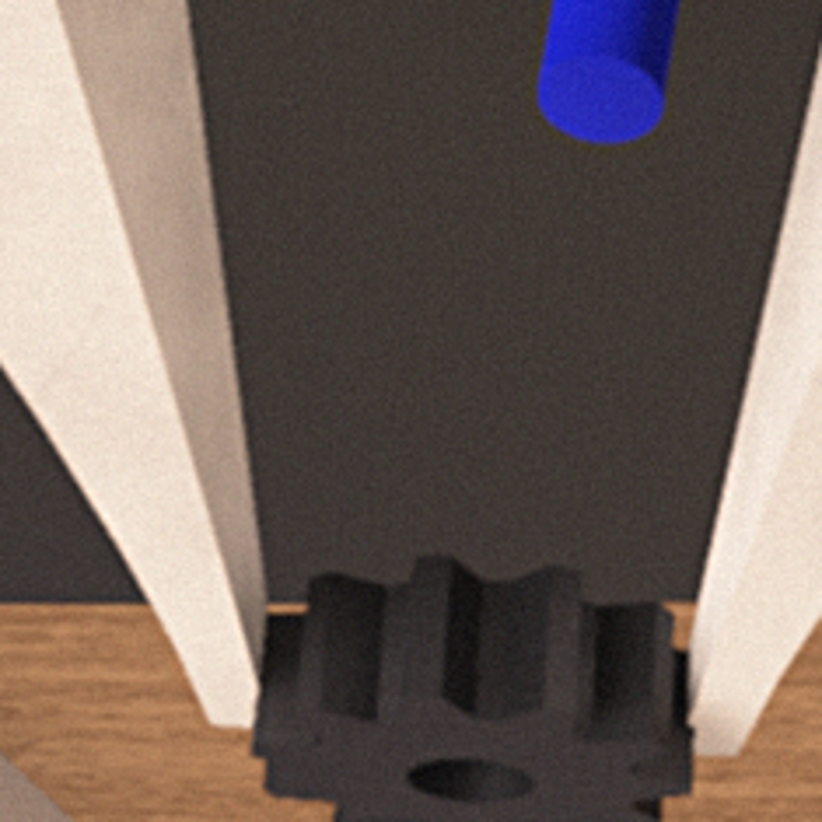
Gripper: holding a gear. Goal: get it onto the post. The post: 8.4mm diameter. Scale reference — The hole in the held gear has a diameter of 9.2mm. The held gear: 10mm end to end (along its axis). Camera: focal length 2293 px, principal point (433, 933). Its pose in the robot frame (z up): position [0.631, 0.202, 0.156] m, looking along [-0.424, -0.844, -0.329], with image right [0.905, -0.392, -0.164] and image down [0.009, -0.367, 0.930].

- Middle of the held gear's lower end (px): (479, 649)
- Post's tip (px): (600, 100)
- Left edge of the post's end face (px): (538, 89)
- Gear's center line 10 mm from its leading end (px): (470, 781)
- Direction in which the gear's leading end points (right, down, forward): [0.07, -0.96, 0.27]
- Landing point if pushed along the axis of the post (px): (540, 302)
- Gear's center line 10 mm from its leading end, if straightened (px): (456, 776)

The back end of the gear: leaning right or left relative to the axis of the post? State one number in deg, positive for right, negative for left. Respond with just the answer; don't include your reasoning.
6

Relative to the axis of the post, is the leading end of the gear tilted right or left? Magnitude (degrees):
Left, 6°

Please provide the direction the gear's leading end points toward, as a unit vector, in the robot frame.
[-0.07, 0.10, -0.99]

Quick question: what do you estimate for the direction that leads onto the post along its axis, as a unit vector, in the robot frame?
[0.00, 0.00, -1.00]

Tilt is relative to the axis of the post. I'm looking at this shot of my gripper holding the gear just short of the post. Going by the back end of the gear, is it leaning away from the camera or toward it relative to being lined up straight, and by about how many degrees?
Away from the camera, 3°

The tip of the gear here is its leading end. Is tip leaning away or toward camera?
toward

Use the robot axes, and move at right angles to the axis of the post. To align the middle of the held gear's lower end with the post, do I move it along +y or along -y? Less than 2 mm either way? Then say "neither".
+y

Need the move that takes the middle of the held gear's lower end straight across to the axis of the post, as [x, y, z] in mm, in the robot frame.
[12.0, 20.2, 0.0]

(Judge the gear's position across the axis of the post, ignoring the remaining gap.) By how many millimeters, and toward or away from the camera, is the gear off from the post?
23 mm away from the camera.
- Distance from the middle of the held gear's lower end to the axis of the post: 23 mm
